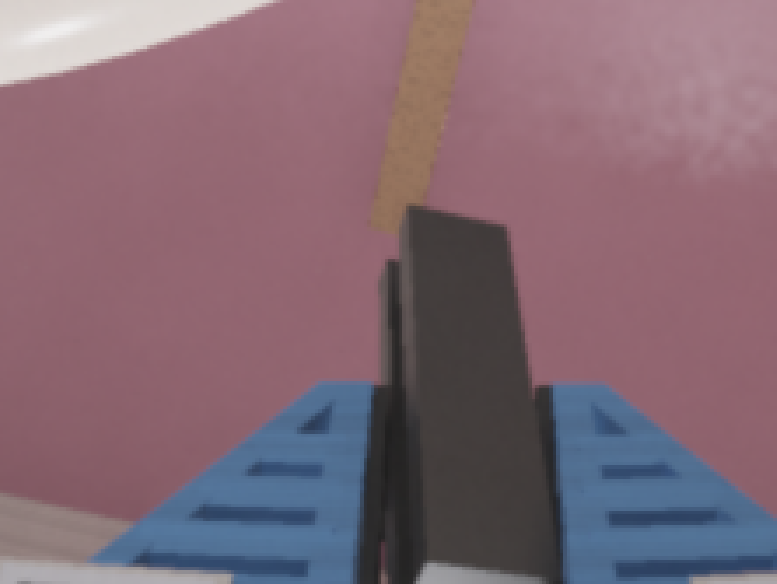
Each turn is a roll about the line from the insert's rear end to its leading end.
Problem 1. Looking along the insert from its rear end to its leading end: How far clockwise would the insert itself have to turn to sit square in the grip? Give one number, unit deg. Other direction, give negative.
-18
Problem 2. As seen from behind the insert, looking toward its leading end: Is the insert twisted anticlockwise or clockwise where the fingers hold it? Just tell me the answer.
Clockwise
